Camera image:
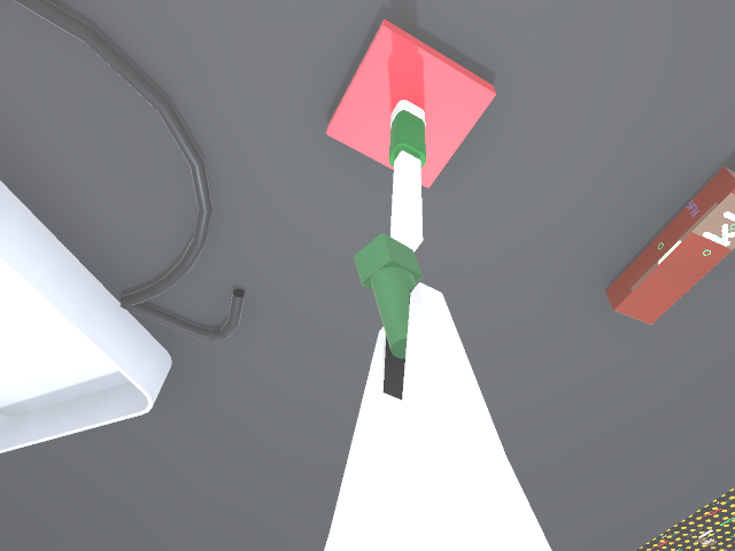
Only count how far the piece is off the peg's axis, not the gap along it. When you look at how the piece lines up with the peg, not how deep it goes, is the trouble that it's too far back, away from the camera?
Yes
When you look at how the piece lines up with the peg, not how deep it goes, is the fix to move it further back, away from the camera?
No
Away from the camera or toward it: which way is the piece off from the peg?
away
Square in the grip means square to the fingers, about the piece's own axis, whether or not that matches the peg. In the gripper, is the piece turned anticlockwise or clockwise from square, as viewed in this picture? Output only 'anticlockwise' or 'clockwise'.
clockwise
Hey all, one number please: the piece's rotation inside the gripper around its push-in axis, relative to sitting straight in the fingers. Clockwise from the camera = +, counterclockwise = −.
15.6°
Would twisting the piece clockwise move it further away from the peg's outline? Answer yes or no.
Yes
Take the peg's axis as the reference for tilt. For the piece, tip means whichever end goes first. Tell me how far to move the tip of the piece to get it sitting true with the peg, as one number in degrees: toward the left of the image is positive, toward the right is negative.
-16.3°
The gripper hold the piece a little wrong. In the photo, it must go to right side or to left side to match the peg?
Right side
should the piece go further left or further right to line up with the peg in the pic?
further right
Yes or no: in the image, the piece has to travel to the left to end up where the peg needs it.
No
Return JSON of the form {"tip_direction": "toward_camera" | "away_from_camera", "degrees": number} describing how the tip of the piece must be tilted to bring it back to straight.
{"tip_direction": "away_from_camera", "degrees": 13.9}
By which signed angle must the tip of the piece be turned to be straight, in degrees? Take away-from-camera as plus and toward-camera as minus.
+13.9°
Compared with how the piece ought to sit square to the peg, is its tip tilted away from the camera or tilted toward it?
Toward it
